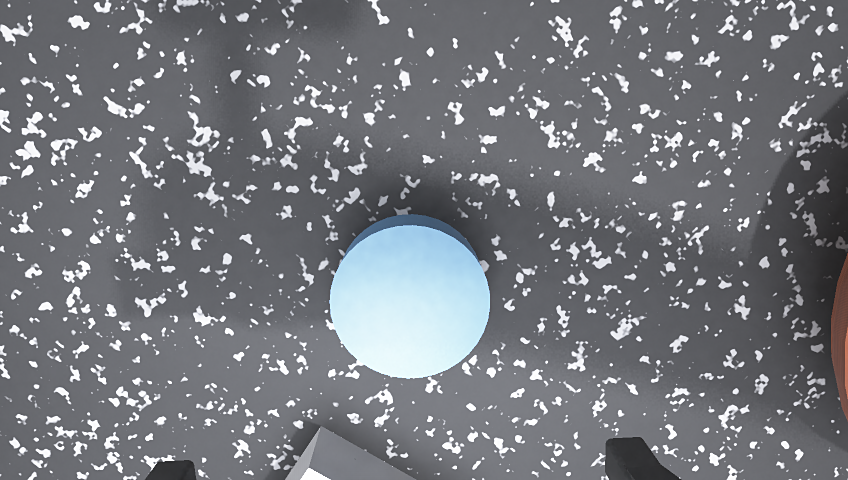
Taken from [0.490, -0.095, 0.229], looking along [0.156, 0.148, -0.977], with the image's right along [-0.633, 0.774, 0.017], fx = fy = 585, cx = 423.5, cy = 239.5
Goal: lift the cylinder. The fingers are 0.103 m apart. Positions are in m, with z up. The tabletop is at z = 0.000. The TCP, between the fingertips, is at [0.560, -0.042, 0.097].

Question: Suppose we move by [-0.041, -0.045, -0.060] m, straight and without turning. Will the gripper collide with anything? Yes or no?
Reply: No

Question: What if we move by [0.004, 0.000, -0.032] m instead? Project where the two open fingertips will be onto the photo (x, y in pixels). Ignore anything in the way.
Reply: [226, 423] and [562, 406]
